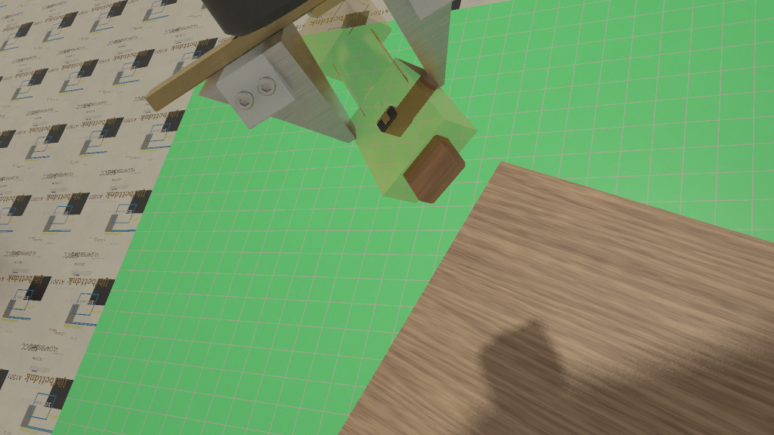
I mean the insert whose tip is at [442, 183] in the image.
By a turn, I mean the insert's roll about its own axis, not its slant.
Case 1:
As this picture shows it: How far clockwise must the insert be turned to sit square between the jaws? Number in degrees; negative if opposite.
+25
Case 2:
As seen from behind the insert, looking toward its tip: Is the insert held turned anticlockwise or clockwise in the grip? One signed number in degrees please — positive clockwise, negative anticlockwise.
+25
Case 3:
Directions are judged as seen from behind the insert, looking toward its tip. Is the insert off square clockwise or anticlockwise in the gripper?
Clockwise
